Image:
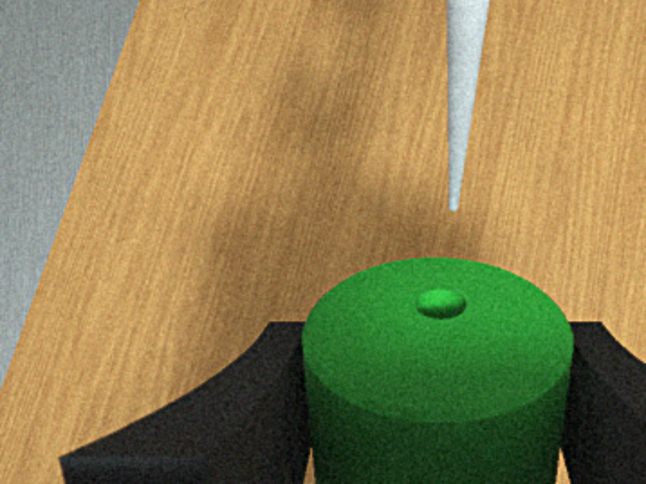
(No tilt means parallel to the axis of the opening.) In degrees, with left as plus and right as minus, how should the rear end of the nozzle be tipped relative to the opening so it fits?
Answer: +2°
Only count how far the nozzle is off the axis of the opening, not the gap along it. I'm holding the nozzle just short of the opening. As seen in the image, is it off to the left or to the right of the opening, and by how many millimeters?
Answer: To the right, 1 mm
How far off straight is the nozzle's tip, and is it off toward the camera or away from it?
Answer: 2°, toward the camera
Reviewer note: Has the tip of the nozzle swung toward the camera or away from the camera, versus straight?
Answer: The tip has swung 2° toward the camera.
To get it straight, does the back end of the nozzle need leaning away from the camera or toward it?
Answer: Toward the camera
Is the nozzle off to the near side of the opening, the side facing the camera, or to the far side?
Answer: far
